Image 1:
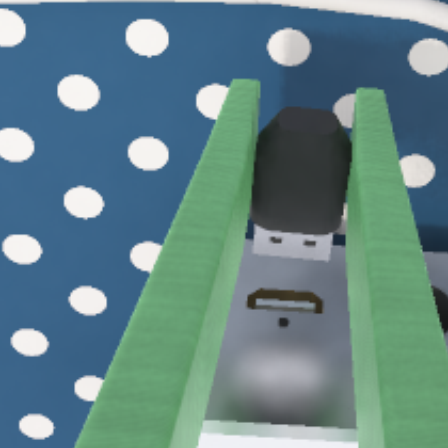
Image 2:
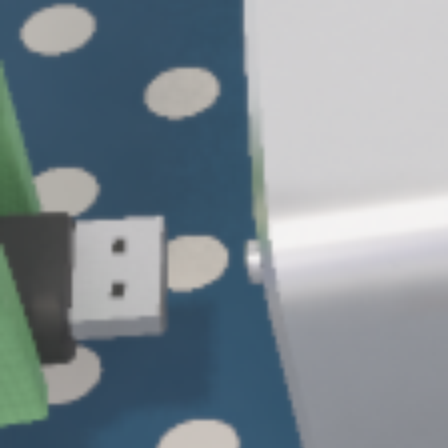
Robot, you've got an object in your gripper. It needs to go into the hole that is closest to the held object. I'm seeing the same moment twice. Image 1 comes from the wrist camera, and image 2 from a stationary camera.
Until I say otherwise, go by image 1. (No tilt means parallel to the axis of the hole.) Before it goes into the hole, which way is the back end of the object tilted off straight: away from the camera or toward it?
The back end is tilted 4.6° toward the camera.
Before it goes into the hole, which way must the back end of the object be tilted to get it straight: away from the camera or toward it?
The back end must be tilted 4.6° away from the camera.
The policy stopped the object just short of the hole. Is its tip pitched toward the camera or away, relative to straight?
Its tip is pitched away from the camera.
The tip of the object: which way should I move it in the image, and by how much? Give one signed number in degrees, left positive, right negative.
-2.0°
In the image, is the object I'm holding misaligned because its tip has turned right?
No
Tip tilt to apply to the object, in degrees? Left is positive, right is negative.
-2.0°
